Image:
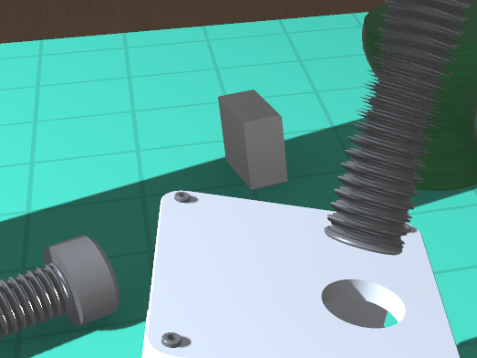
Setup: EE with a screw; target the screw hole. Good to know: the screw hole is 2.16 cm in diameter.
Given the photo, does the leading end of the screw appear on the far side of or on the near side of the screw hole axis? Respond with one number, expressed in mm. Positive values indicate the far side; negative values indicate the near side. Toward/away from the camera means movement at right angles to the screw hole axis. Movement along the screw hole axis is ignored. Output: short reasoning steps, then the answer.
Leading end at (362, 243), screw hole at (363, 302)
Gap along the axis ≈ 19.1 mm
Pushed straight in, it lands at (346, 308)
Its miss has a component of 9.8 px to the near side
Scale that way ≈ 2.16 px/mm
Offset = 9.8 / 2.16 = 4.5 mm
So: -4.5
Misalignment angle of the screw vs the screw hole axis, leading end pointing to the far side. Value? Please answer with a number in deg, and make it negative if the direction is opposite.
-20
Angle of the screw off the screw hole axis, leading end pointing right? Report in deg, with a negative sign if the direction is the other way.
-1
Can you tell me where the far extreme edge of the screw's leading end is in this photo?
(363, 238)
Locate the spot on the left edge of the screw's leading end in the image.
(325, 232)
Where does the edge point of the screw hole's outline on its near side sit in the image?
(358, 326)
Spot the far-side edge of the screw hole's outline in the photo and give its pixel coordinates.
(368, 281)
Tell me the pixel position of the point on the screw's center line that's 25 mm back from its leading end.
(390, 141)
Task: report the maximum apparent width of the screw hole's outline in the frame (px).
85
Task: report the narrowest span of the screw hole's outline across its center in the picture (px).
46
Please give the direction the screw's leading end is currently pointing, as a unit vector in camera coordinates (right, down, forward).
[-0.28, 0.95, 0.17]
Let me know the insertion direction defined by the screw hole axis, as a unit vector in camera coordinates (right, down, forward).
[-0.26, 0.83, 0.50]
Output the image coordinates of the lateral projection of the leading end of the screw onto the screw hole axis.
(380, 238)
